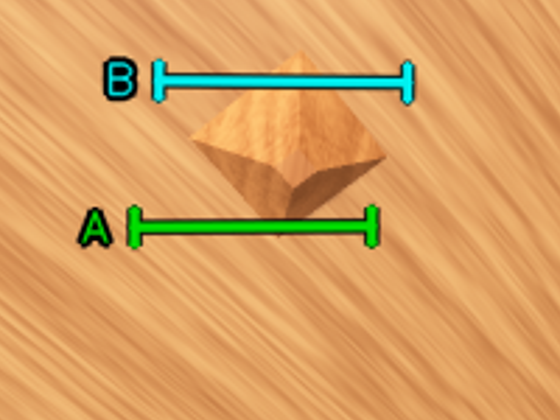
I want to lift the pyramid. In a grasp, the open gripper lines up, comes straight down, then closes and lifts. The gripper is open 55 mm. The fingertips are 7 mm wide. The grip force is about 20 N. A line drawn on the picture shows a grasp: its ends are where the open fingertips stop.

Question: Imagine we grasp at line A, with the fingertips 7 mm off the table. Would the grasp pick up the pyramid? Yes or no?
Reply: No
